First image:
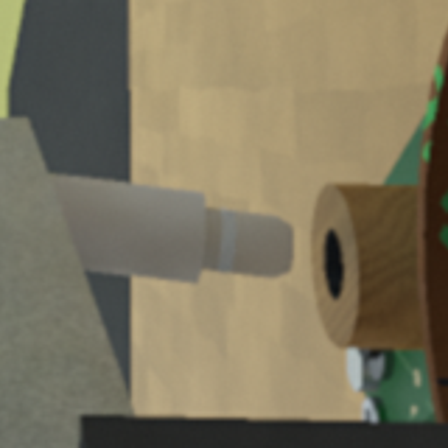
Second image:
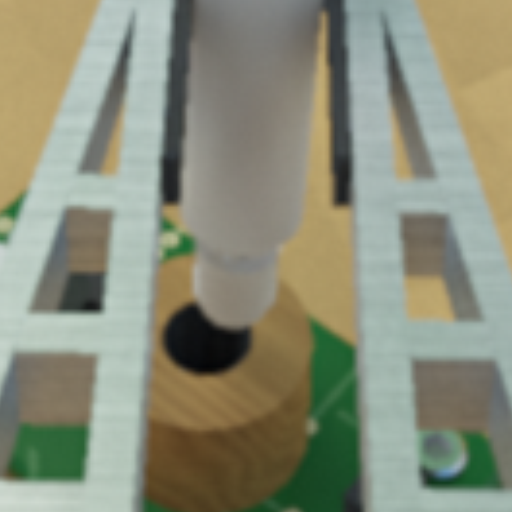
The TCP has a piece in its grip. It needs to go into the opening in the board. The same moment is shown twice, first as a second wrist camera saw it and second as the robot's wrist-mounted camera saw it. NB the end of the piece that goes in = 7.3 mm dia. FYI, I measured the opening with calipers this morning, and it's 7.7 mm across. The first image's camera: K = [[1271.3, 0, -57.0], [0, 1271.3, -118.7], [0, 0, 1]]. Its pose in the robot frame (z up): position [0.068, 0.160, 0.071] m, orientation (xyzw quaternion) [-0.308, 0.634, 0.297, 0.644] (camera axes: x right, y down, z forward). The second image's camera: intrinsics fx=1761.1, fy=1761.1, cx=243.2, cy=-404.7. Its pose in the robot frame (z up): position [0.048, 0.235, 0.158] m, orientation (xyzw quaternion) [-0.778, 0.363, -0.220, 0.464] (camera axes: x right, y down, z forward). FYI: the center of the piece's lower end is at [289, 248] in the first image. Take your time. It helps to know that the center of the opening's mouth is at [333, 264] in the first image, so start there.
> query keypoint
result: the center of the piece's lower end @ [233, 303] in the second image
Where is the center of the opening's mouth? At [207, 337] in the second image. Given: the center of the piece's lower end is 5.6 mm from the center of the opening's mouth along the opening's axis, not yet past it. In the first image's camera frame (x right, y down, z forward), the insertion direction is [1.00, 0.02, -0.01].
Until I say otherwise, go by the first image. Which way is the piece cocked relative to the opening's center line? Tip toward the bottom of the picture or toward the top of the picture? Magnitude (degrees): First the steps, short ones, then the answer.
Tip at [289, 248]
20 mm back along its center line: [119, 227]
If it were straight, that would be at [120, 245]
The difference has a component of 17.4 px toward the top of the picture
At about 8.74 px/mm, that's 17.4 / 8.74 = 2.0 mm
Its rear end leans asin(2.0 / 20) = 6° that way, so its tip points toward the bottom of the picture
=> down, 6 degrees
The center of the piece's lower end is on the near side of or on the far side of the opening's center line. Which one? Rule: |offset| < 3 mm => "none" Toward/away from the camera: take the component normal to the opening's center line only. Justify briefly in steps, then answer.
The first image: tip at [289, 248], opening at [333, 264]
The second image: tip at [233, 303], opening at [207, 337]
Let g be the gap along the axis, d the offset away from the first image's camera, and s the offset downward in the first image
s ≈ -1.6 mm
In the first image it looks 4.8 mm out along the axis: 0.96 g + 0.28 d = 4.8
In the second image it looks 2.7 mm out along the axis: 0.63 g + 0.7 d - 0.34 s = 2.7
Solving: g = 5.6 mm, d = -1.9 mm
=> none
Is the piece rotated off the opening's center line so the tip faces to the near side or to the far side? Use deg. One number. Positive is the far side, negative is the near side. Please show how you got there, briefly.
If it were straight, the piece would be seen about 75° from end-on
It's seen about 79° from end-on
Its rear end leans 79 - 75 = 4° to the far side, so its tip points to the near side
=> -4
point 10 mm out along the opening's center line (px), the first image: [249, 262]
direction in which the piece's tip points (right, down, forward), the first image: [0.99, 0.10, -0.10]
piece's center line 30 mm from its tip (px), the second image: [256, 19]
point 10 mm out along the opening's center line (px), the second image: [206, 258]
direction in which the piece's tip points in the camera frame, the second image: [-0.06, 0.92, 0.38]
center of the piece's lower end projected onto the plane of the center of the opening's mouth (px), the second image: [233, 347]
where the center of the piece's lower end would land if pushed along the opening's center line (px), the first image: [337, 249]
